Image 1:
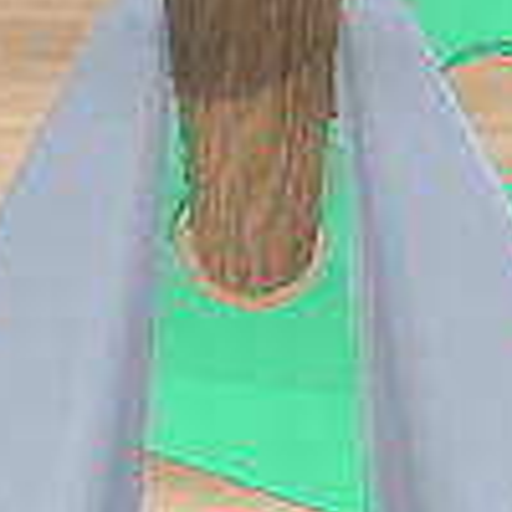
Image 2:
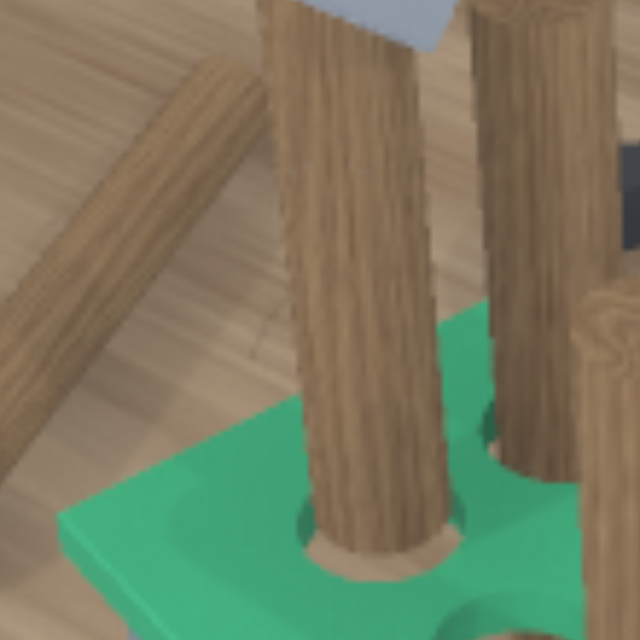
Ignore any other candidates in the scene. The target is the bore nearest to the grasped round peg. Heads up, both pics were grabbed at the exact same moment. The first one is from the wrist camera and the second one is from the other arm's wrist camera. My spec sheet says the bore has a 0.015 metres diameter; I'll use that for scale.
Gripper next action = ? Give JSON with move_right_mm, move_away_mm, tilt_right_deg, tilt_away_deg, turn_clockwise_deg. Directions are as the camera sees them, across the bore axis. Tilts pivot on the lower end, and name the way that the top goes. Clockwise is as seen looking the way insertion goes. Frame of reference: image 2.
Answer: {"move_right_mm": -0.2, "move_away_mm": 0.8, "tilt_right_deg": 0, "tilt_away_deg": 0, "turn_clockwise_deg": 0}
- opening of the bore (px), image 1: (247, 234)
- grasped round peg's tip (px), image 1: (254, 233)
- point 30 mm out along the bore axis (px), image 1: (246, 150)
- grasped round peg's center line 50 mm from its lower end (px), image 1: (253, 77)
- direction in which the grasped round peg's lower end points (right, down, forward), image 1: [0.00, 0.40, 0.92]
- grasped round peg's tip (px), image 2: (382, 506)
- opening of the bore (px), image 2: (381, 522)
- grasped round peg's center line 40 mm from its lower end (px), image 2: (346, 136)
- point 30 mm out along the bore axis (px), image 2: (356, 251)
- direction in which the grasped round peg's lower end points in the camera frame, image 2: [0.10, 0.86, 0.51]
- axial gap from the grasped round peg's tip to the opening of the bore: 2.5 mm
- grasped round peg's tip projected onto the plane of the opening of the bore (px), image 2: (384, 528)
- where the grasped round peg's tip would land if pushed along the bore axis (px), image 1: (254, 239)
